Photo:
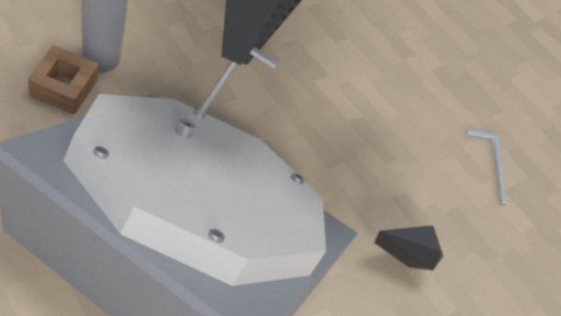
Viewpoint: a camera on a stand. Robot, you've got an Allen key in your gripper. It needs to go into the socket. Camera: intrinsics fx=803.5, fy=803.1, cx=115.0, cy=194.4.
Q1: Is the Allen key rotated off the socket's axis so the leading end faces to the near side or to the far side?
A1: Far side
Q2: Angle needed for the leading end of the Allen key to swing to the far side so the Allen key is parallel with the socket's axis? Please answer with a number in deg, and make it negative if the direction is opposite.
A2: -17
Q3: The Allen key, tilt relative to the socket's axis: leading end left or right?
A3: Left
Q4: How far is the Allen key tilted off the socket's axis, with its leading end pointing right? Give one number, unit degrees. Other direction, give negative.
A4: -6
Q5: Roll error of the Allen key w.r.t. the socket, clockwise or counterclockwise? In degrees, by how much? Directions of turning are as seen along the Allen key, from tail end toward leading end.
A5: Unclear from this view: probably between 5 deg counterclockwise and 66 deg counterclockwise. A closer look or another angle would help.
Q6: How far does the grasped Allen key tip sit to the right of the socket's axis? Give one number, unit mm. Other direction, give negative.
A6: +2.5
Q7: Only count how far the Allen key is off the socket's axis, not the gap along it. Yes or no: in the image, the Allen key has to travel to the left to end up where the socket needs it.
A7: Yes
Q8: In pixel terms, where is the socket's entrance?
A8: [188, 123]
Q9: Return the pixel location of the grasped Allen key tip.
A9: [200, 112]
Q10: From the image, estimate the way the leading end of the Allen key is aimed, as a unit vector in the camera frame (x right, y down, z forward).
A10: [-0.36, 0.58, 0.73]
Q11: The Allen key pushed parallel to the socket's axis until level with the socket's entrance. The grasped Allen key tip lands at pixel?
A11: [192, 127]
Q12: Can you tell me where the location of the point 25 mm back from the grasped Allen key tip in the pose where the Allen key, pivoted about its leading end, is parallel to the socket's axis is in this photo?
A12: [227, 59]
